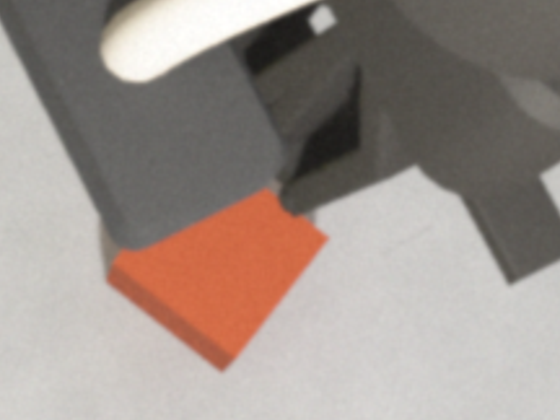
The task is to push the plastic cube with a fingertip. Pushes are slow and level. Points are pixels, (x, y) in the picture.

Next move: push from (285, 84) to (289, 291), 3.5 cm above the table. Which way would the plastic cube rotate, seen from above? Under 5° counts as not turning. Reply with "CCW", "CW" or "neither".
CW
